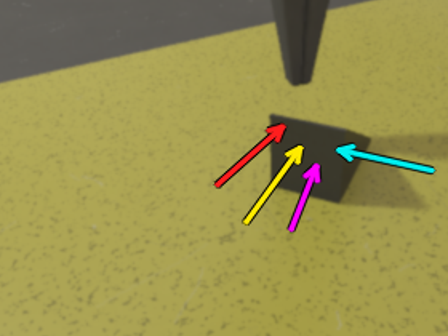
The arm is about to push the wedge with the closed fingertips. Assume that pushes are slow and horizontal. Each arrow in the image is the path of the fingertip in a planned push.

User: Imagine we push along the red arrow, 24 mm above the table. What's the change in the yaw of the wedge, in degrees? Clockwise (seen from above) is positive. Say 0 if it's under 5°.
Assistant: 28
